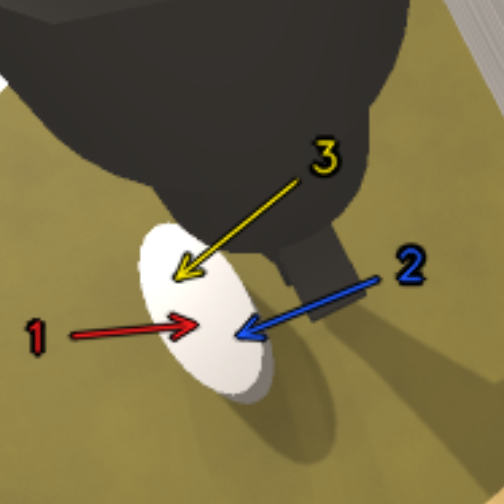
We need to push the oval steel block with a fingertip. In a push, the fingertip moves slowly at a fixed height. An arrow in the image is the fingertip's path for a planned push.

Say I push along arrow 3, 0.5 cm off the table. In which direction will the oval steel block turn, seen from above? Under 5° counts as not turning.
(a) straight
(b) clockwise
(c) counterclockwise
c
